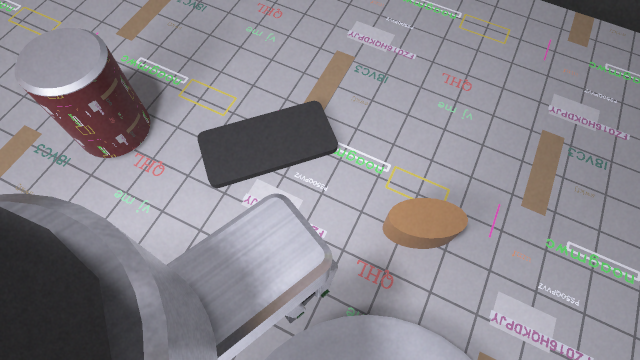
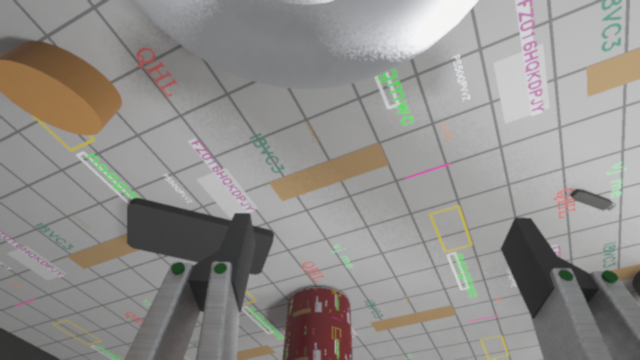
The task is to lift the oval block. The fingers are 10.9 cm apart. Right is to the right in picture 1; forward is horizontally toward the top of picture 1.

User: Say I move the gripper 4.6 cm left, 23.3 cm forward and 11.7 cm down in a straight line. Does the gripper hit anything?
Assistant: No
